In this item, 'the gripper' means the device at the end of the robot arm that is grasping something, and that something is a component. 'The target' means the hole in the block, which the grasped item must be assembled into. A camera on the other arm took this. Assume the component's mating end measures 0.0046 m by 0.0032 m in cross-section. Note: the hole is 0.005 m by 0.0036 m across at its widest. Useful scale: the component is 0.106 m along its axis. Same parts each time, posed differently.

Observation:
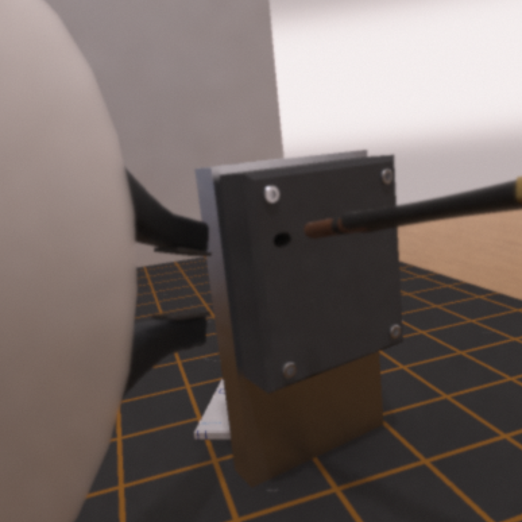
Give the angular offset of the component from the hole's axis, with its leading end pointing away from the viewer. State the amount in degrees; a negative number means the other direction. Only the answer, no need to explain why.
-7
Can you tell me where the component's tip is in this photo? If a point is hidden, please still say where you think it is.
(311, 231)

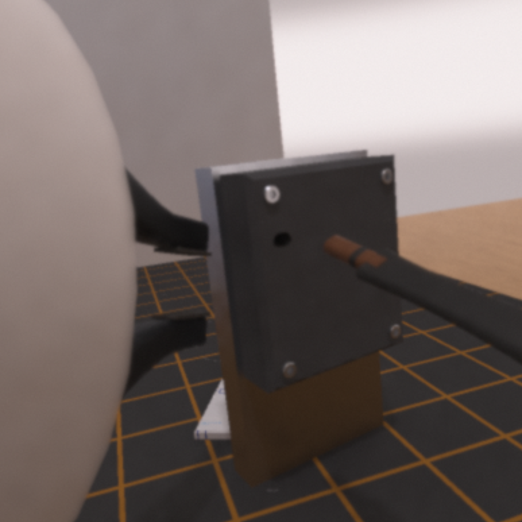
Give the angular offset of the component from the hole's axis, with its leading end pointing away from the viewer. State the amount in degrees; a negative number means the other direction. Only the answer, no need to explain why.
-3
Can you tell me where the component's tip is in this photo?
(331, 244)

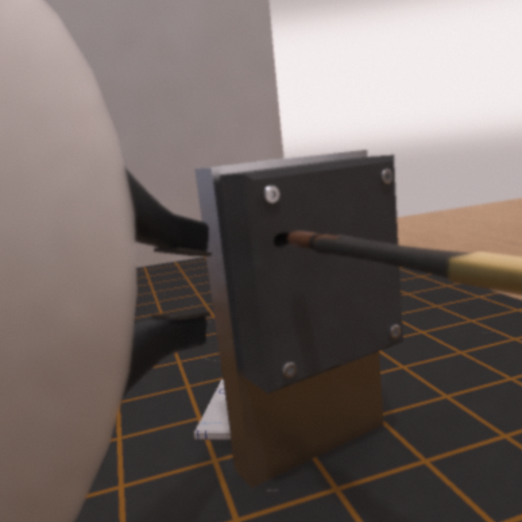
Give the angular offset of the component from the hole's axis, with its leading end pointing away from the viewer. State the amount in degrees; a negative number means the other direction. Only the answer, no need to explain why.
0
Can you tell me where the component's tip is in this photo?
(296, 238)

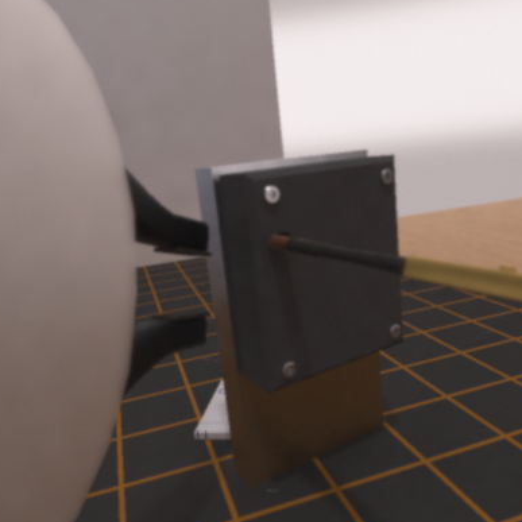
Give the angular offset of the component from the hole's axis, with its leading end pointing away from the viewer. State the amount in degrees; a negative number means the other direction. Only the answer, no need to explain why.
2
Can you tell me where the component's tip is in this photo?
(276, 241)

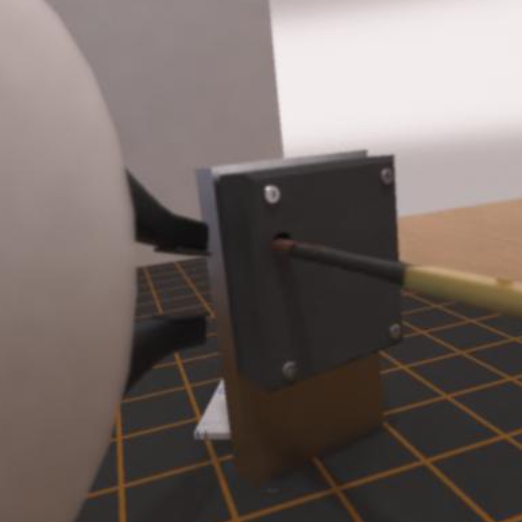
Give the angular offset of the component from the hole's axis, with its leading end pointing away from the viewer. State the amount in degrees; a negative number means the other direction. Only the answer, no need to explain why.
2
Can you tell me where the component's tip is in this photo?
(280, 246)

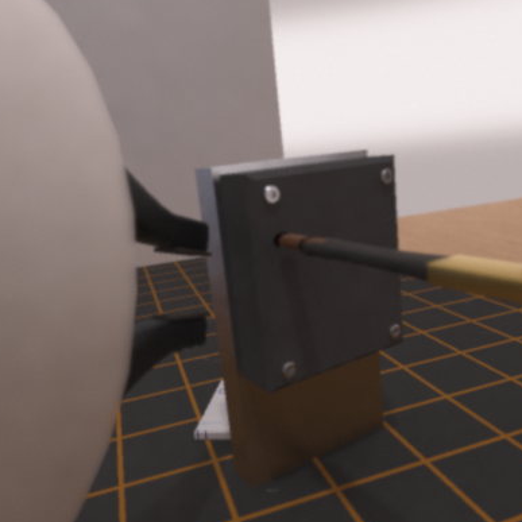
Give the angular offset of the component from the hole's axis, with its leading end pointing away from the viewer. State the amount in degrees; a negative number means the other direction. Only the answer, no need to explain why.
0
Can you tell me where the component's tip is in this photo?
(286, 241)
